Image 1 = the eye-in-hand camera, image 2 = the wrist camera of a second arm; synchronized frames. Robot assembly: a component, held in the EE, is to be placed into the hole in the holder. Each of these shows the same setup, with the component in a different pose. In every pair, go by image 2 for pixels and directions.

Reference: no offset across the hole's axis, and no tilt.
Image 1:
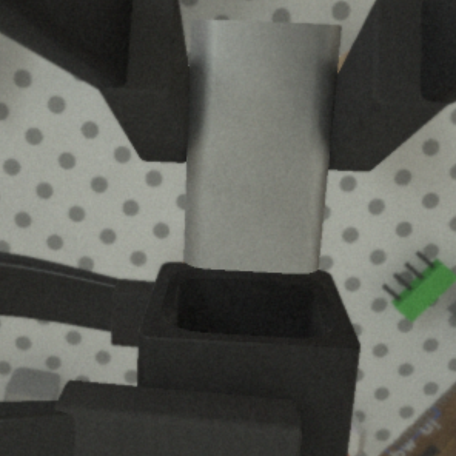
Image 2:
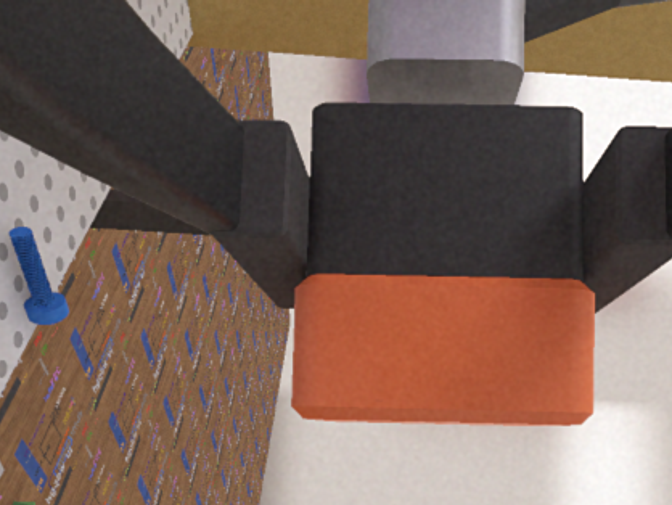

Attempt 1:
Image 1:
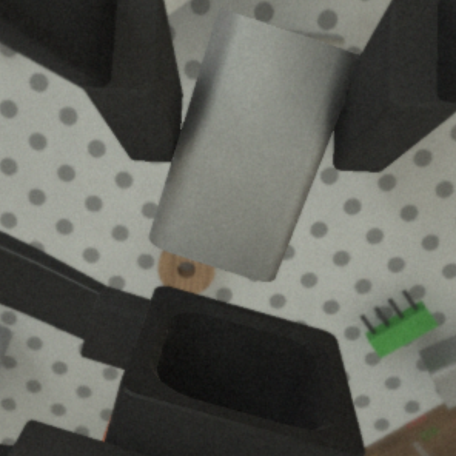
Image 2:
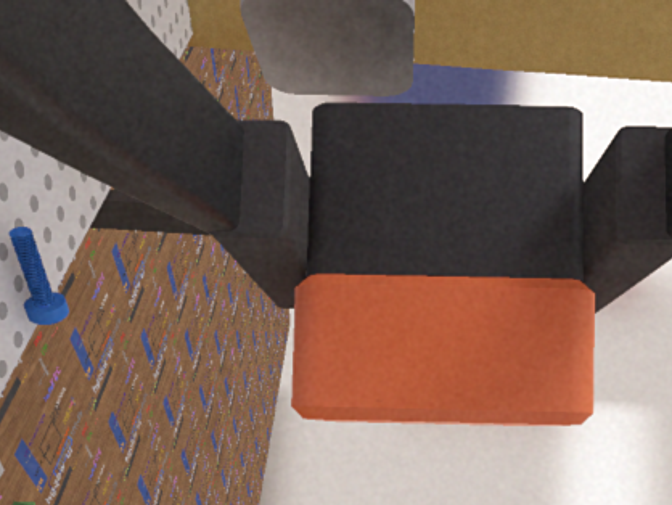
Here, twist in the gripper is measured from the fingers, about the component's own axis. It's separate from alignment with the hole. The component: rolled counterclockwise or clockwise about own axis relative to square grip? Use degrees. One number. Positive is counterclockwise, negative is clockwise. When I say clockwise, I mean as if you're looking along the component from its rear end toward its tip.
-1
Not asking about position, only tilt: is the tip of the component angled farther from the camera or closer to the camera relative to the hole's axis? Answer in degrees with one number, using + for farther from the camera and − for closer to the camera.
-2
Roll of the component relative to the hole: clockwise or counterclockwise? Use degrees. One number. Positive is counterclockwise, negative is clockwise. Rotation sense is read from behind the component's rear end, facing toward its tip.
0

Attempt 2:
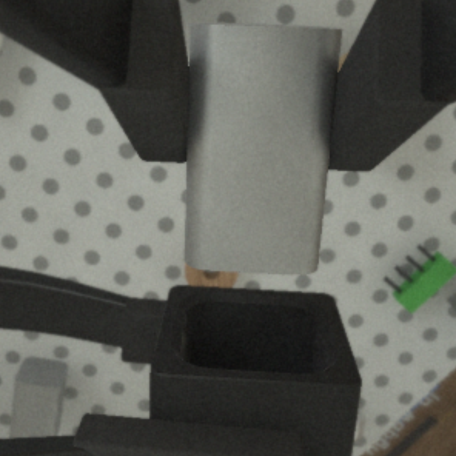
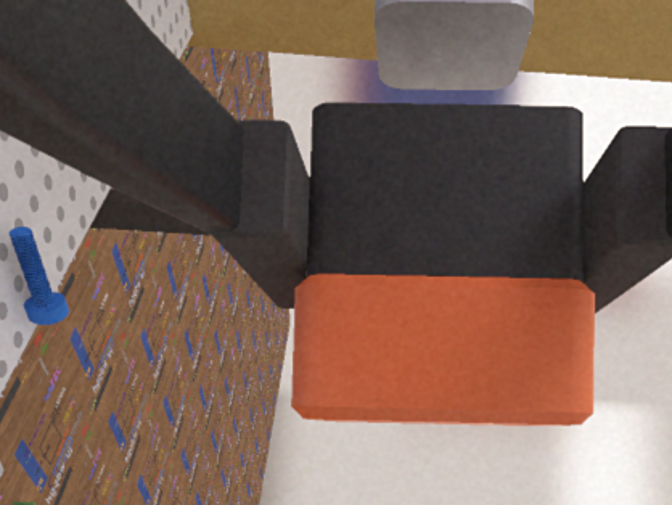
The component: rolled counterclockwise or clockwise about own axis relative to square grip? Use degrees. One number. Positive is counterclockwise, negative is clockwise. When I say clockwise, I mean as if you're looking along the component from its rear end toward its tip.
0
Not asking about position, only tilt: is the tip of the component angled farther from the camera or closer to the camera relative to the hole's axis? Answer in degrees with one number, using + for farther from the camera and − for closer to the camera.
0
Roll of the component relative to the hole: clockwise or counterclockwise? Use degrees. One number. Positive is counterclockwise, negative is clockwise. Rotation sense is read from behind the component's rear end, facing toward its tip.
0
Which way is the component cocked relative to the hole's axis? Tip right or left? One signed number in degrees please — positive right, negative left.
0

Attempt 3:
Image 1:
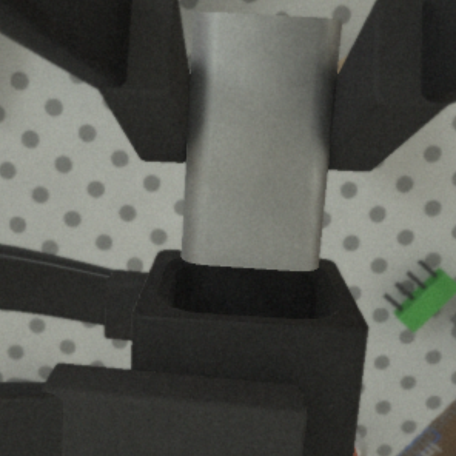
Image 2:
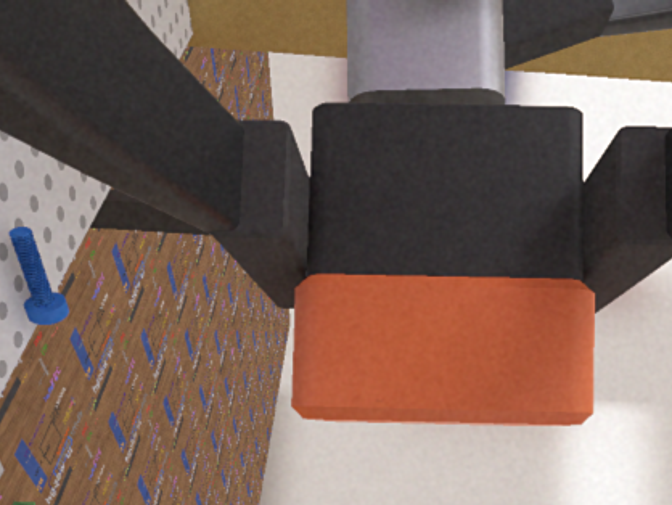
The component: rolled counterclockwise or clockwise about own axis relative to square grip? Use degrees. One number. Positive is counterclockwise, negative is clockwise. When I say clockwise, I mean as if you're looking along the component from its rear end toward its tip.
0
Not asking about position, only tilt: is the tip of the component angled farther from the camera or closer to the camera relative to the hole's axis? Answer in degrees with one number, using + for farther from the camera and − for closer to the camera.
0
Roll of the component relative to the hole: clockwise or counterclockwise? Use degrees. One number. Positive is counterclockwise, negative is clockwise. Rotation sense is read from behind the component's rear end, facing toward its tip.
0
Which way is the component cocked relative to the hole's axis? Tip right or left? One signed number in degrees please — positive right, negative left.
2

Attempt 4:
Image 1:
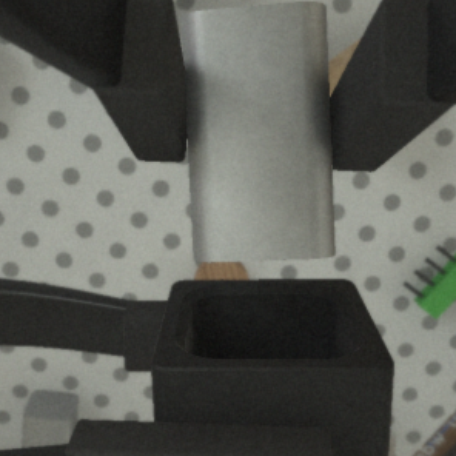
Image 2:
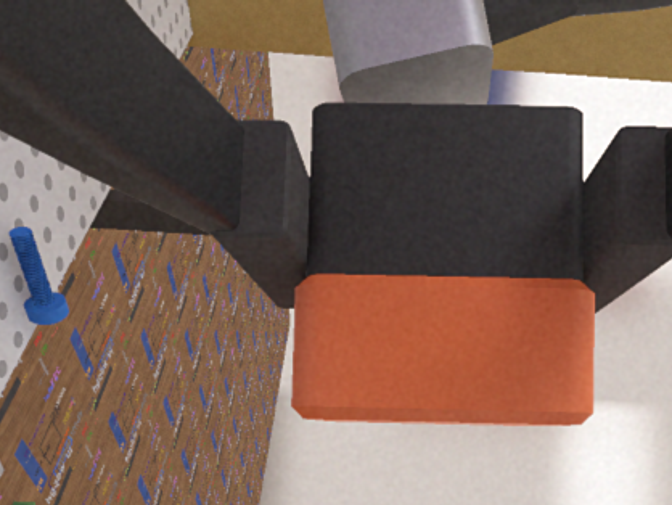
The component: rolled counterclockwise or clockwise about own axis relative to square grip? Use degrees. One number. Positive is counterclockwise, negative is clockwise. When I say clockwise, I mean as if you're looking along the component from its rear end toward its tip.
-5
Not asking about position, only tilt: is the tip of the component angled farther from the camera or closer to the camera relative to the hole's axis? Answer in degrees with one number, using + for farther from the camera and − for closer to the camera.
2
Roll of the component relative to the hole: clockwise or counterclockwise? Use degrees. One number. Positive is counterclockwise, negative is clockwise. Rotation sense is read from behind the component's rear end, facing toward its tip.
-4
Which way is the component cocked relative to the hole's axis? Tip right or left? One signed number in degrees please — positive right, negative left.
12

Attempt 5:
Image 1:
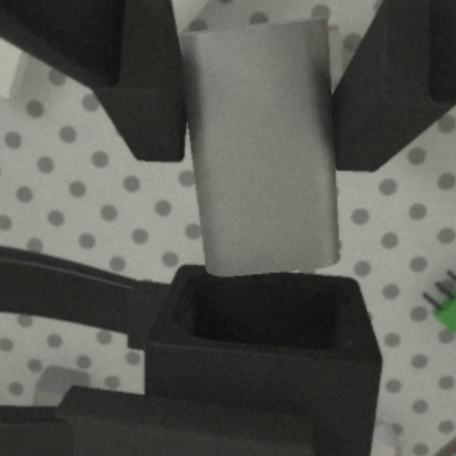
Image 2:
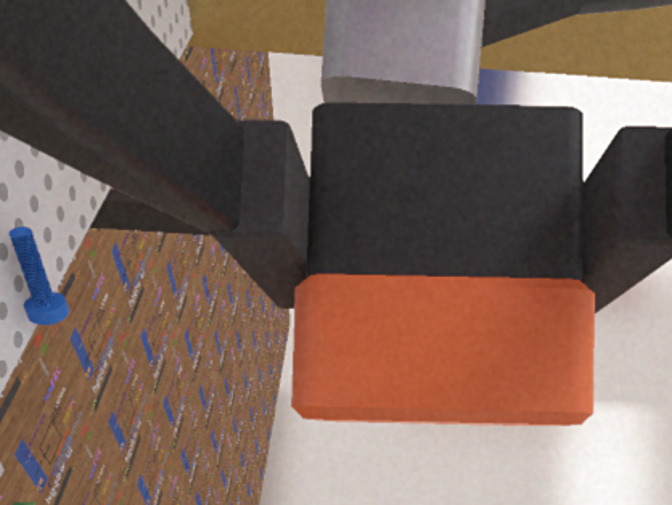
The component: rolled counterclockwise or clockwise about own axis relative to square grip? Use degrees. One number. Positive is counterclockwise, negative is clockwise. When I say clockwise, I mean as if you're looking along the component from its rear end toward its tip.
0
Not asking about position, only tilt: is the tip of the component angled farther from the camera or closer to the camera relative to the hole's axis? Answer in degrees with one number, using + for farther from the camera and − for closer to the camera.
9
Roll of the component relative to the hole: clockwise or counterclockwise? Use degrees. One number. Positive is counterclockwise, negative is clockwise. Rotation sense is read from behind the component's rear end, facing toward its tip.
4
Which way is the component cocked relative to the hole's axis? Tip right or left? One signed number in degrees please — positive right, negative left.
-3
